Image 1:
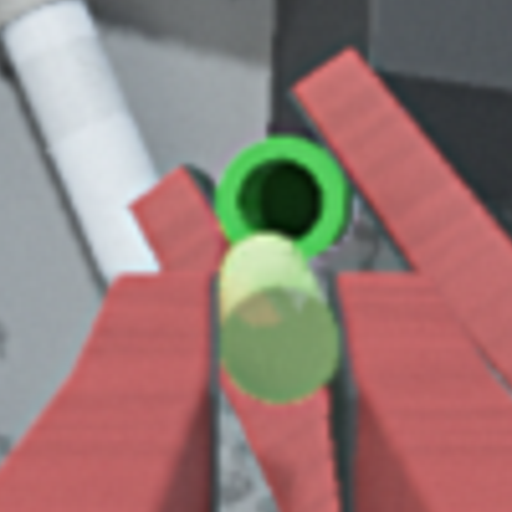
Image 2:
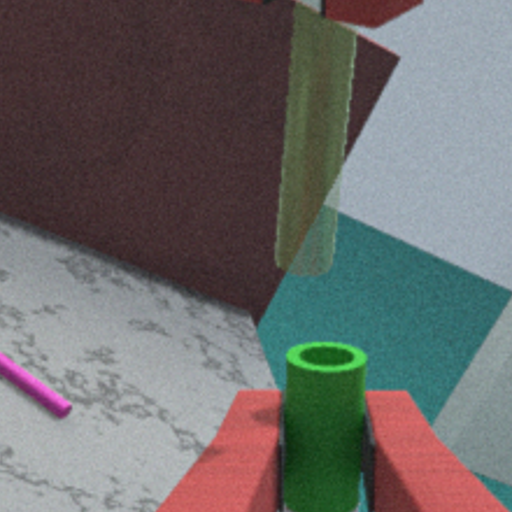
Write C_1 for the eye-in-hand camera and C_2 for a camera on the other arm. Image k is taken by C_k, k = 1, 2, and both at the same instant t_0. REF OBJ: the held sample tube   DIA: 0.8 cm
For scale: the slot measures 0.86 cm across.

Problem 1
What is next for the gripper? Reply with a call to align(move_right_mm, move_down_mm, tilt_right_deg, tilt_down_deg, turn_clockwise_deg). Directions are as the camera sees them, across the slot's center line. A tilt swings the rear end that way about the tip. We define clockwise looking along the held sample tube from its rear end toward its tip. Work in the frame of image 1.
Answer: align(0.1, -6.9, -6, -3, 0)
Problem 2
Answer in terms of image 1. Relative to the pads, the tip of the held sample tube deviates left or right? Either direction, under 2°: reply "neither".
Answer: neither
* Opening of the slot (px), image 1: (280, 201)
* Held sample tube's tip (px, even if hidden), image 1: (265, 279)
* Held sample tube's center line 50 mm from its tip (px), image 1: (278, 341)
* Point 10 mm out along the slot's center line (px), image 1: (271, 201)
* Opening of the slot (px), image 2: (326, 356)
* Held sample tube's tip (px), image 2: (303, 265)
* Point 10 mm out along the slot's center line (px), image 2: (329, 292)
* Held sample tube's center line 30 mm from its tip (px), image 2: (323, 46)
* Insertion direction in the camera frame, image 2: [-0.04, 0.92, 0.39]
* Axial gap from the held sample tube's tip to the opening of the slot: 15.6 mm
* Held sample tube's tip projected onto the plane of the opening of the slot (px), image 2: (300, 369)
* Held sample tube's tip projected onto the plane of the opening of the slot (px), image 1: (279, 273)
